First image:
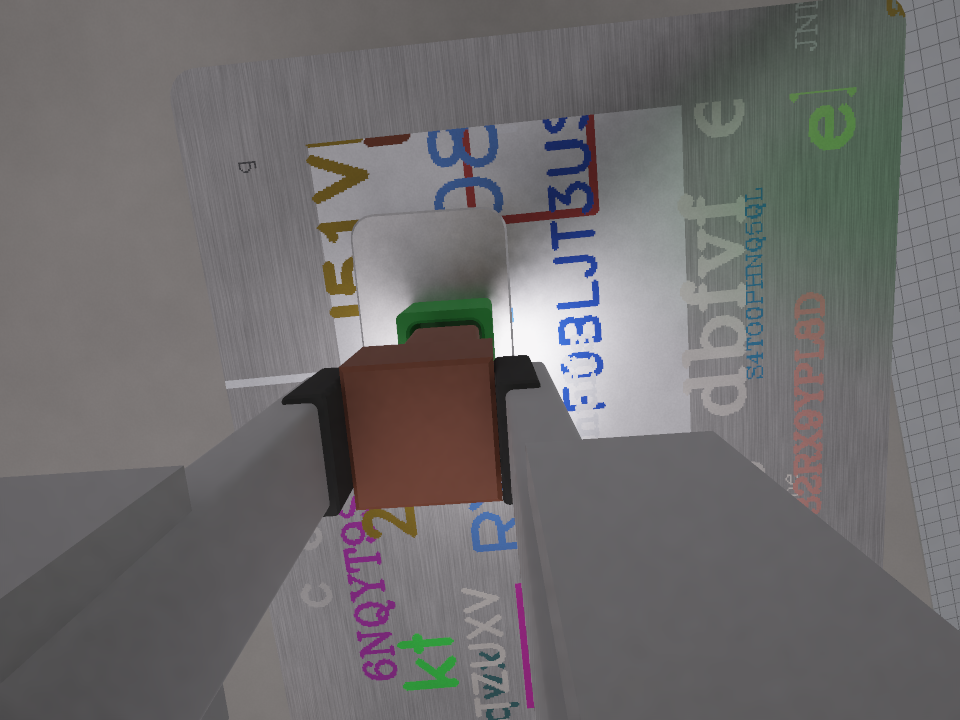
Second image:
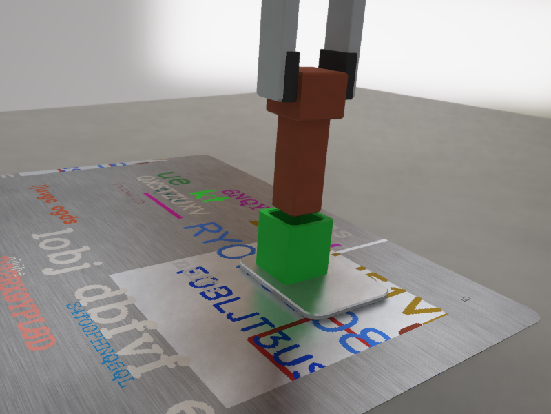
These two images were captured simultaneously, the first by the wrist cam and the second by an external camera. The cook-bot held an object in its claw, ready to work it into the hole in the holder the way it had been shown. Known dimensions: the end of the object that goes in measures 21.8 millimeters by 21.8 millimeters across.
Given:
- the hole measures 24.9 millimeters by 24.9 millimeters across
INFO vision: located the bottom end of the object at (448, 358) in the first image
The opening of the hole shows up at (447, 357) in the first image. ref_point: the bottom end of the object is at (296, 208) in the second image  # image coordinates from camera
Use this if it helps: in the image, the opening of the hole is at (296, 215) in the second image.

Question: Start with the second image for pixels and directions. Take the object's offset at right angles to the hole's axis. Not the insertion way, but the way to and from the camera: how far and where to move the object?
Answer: 1.0 mm farther from the camera

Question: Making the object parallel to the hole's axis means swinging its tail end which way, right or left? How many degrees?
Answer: 0°
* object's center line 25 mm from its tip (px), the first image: (442, 375)
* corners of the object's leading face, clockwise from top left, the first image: (416, 331), (475, 327), (479, 384), (422, 388)
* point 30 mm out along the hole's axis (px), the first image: (439, 378)
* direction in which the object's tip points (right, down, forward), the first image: [0.00, -0.20, 0.98]
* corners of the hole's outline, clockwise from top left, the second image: (266, 211), (300, 205), (325, 218), (291, 225)
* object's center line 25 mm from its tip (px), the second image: (299, 167)
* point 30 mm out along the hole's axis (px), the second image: (300, 165)
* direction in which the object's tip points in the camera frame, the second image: [-0.07, 0.94, 0.34]
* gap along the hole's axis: 4.2 mm
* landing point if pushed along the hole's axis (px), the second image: (295, 215)
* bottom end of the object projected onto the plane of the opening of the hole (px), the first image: (449, 355)
